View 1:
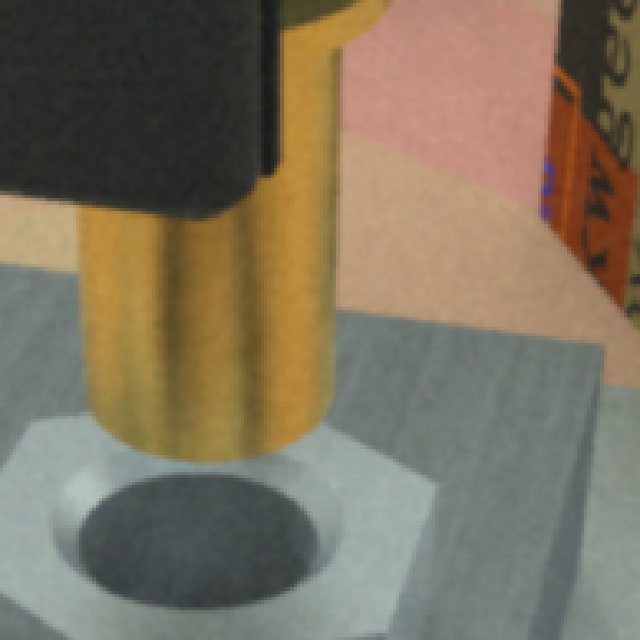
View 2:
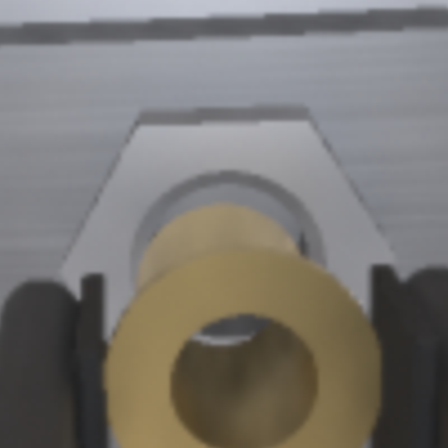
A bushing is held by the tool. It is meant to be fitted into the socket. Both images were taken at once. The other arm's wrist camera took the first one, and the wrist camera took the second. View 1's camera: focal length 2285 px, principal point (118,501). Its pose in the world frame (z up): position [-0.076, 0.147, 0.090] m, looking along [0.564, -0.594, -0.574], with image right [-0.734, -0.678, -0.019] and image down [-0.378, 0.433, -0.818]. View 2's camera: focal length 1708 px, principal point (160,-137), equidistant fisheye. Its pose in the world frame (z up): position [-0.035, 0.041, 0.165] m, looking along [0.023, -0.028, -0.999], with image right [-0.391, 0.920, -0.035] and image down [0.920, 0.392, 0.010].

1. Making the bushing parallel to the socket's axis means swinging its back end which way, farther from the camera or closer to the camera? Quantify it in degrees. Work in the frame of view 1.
3.1° farther
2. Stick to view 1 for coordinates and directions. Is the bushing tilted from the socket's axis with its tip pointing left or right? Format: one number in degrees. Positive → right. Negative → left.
+1.0
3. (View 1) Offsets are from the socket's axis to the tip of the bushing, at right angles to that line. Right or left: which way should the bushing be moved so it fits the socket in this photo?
left
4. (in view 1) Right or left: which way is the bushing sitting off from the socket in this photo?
right
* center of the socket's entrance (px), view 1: (197,519)
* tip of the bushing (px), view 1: (209,387)
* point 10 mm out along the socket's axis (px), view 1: (197,387)
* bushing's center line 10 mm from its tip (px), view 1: (207,249)
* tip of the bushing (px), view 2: (221,286)
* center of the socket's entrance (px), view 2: (227,266)
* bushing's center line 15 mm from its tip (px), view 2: (232,333)
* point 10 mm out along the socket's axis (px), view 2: (228,293)
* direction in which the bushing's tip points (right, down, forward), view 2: [-0.02, -0.01, 1.00]
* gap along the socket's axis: 10 mm
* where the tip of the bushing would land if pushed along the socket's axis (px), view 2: (221,260)
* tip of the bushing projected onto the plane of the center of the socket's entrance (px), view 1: (209,516)
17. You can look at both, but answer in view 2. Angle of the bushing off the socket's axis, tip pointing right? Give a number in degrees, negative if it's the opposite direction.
-3.3
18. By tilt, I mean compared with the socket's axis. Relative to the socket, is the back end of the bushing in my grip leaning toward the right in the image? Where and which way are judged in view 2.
Yes
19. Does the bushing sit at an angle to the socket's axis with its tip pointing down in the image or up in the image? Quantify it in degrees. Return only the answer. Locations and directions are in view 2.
0.0°
